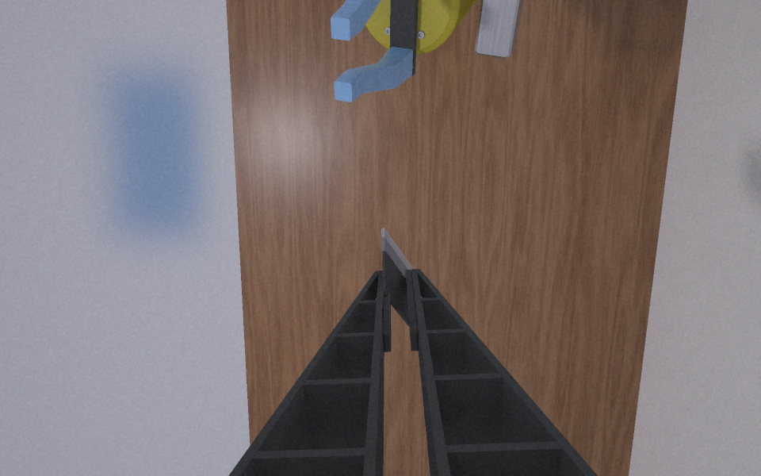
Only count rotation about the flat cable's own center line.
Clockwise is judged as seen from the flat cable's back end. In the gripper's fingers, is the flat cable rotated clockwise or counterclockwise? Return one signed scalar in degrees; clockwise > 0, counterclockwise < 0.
-25
